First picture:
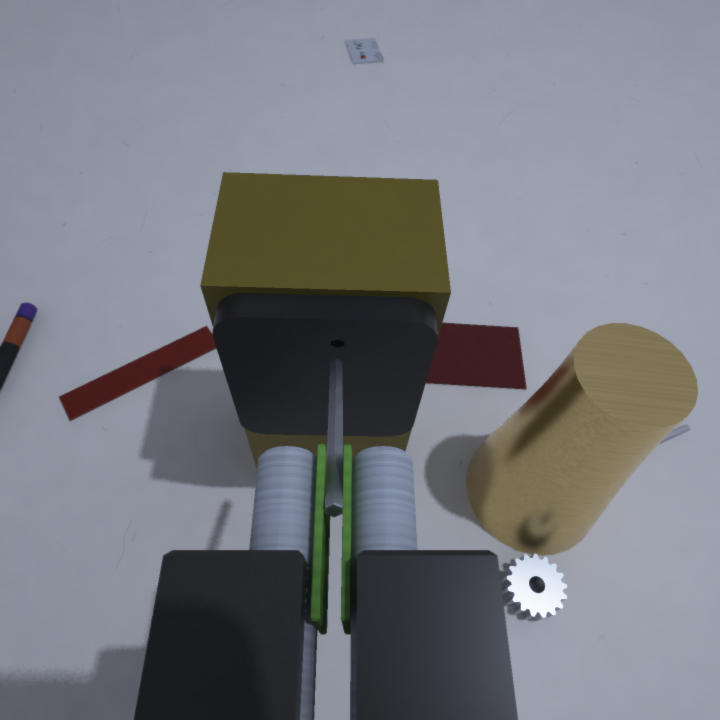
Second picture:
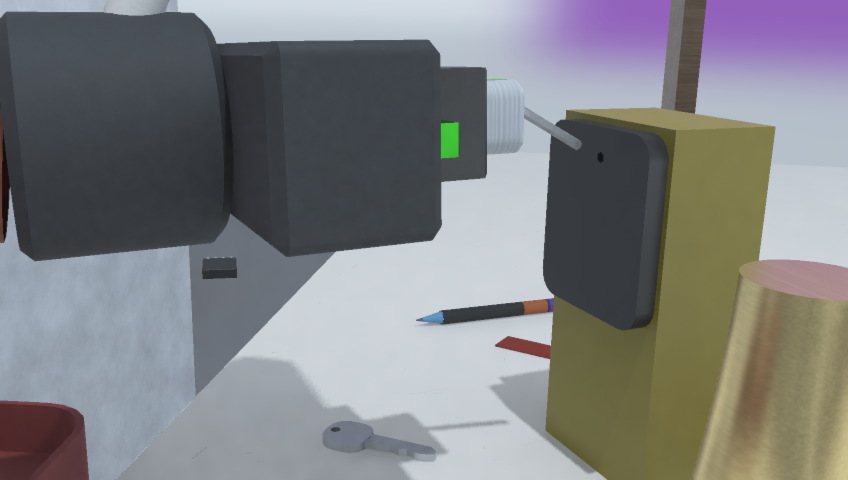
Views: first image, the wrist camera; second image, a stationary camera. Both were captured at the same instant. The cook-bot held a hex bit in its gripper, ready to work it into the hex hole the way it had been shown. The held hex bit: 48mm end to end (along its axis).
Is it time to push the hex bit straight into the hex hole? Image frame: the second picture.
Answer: Not yet. Swing the hex bit's rear end 27° down in the image and 6° away from the camera, pivoting on its leading end. Turn it 3° clockwise, as seen from its rear end. Shift the hex bit 4.2 mm down in the image and 0.6 mm away from the camera. Then guide it straight in.
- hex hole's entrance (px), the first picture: (337, 343)
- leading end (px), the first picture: (336, 364)
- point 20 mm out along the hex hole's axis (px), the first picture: (335, 414)
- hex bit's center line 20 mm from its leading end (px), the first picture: (335, 412)
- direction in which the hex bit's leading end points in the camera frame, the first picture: [-0.03, -0.50, 0.87]
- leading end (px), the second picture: (579, 145)
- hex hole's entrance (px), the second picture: (600, 157)
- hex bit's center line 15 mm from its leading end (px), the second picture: (546, 125)
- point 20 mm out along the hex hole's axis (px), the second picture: (550, 160)
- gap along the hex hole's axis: 8.9 mm
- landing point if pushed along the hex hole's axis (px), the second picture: (601, 144)
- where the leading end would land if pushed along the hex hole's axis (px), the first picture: (337, 333)
